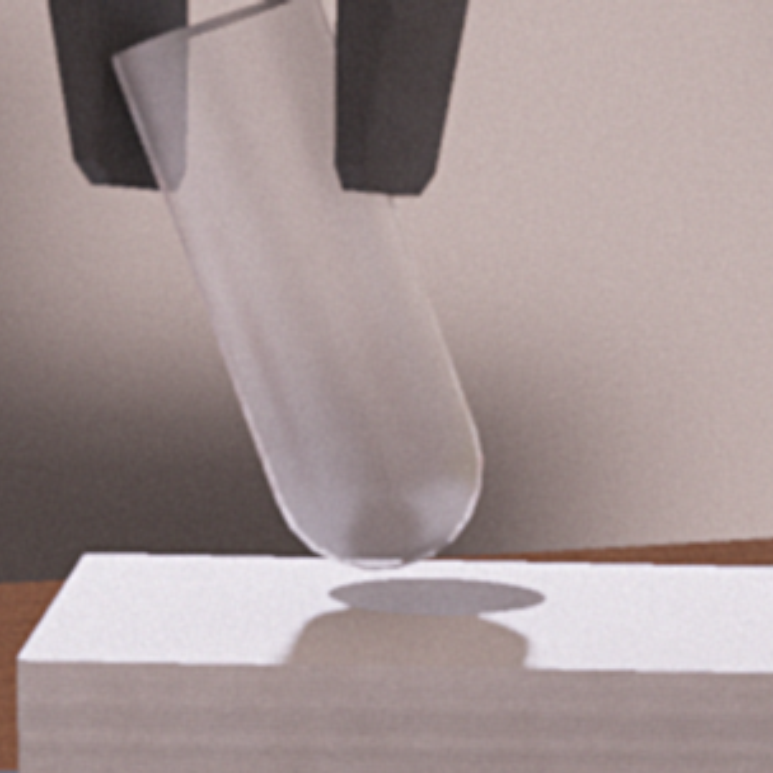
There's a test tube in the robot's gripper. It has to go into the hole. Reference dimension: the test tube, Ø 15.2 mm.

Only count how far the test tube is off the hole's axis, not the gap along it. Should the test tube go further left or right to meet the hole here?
right
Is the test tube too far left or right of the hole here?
left
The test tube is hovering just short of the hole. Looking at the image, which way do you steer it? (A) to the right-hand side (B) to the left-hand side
A
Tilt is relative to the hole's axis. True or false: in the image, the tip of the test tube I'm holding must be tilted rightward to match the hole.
False
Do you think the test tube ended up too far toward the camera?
Yes
